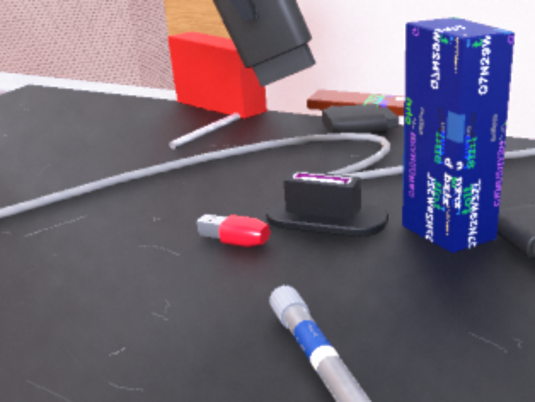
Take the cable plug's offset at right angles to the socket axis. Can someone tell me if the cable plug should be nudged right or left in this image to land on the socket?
It should be nudged right.
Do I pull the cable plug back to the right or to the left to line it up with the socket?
right
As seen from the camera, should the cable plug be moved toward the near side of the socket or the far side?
far
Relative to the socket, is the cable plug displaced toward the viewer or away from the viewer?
Toward the viewer
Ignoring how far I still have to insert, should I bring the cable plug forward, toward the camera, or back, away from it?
I should bring it back.
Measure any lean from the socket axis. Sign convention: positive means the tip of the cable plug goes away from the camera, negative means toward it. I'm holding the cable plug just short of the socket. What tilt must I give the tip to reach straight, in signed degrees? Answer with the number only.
6
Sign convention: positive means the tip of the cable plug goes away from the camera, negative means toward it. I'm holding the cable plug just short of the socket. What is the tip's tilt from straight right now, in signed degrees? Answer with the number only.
-6
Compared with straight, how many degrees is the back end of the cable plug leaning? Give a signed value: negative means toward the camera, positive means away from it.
+6°
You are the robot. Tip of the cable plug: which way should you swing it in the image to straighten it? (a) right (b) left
b
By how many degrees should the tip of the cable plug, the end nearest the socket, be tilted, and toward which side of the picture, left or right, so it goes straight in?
23° to the left
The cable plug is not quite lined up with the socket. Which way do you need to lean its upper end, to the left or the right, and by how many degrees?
To the right, 23°
